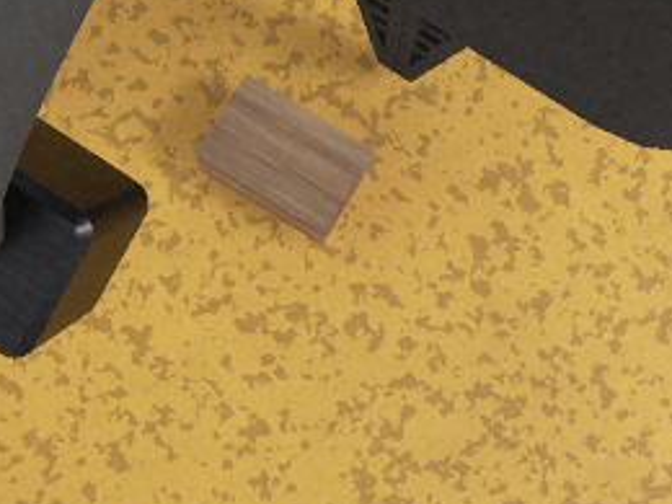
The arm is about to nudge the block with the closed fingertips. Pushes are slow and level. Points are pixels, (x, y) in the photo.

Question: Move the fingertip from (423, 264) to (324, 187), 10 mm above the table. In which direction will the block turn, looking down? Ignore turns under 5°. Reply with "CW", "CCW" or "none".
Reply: none
